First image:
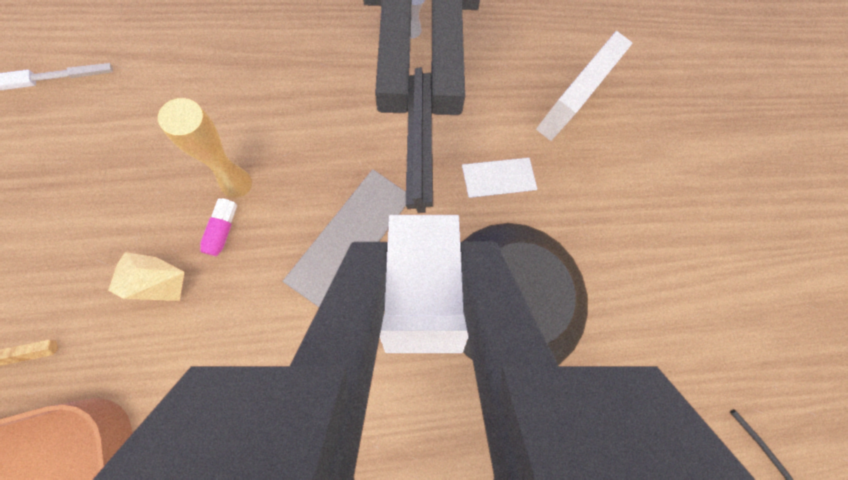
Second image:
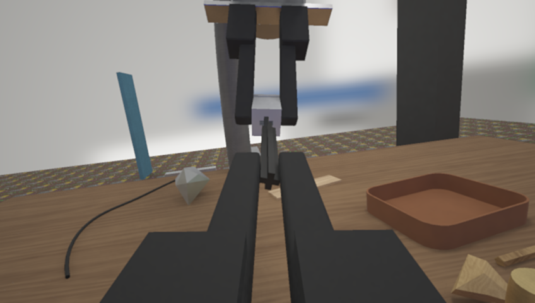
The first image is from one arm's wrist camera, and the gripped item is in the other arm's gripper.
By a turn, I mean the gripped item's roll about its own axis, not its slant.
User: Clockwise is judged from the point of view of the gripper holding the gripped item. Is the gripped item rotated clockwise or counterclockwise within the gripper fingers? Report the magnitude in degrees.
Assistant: Clockwise, 12°
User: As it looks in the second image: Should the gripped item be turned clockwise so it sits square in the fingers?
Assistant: No
